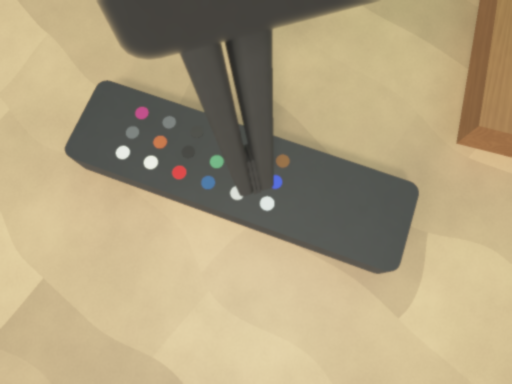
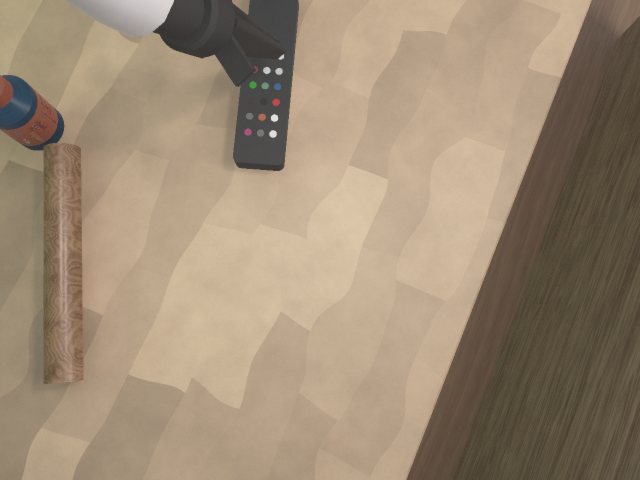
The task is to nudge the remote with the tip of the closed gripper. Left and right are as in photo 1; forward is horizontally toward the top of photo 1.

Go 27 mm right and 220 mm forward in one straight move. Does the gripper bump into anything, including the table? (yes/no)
yes
